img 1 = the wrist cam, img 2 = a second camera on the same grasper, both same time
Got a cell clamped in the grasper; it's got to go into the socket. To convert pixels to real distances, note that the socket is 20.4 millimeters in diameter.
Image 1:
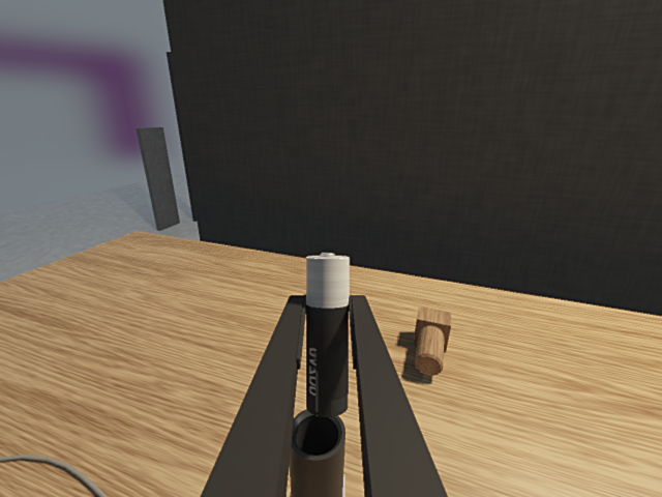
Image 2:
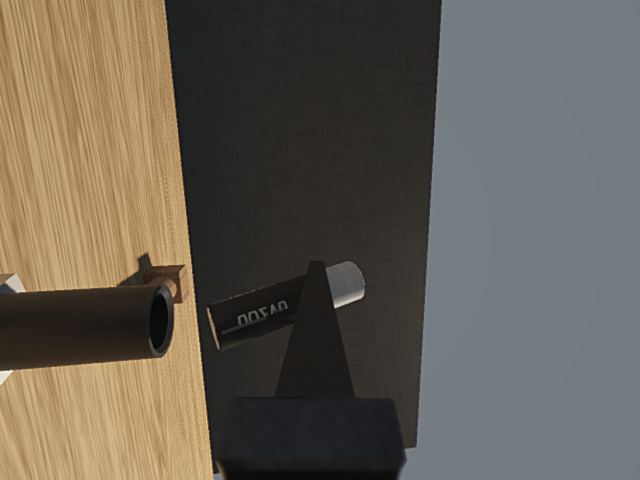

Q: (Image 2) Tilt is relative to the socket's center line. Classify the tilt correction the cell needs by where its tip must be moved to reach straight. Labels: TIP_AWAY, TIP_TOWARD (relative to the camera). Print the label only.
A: TIP_AWAY
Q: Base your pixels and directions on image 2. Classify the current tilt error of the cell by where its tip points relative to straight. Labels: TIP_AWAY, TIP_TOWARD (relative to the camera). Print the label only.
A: TIP_TOWARD
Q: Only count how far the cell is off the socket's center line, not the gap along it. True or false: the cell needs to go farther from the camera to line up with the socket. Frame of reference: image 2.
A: False
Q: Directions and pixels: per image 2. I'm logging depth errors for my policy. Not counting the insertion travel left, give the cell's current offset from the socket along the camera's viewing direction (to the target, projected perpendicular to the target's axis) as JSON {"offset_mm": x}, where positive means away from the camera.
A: {"offset_mm": 2.1}
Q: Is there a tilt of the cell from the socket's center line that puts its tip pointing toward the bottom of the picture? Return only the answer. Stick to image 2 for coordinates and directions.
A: yes
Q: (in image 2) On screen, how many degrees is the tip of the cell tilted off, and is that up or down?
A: 15°, down
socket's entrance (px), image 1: (316, 431)
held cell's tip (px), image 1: (327, 406)
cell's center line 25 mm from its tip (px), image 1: (327, 349)
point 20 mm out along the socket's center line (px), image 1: (316, 399)
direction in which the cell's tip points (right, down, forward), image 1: [0.00, 1.00, 0.03]
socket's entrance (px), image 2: (162, 320)
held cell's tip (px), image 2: (212, 328)
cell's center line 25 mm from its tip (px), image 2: (274, 307)
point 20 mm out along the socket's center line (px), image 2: (218, 316)
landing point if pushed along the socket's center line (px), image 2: (164, 331)
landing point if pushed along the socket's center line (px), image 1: (326, 434)
